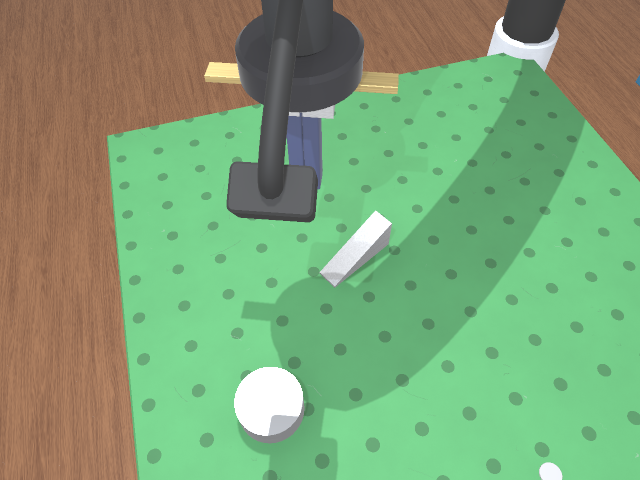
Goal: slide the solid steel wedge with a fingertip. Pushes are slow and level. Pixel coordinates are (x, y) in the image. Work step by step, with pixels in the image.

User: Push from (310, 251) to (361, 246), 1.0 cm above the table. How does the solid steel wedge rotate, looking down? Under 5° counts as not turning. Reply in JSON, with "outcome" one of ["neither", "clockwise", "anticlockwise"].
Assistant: Center of mass: (363, 245)
Looking along the push, its line passes 0.2 cm left of the center of mass.
The fingertip meets that side 55° from head-on, so it slides along it, and the force ends up right of the center of mass.
That turns it counterclockwise.
Answer: {"outcome": "anticlockwise"}
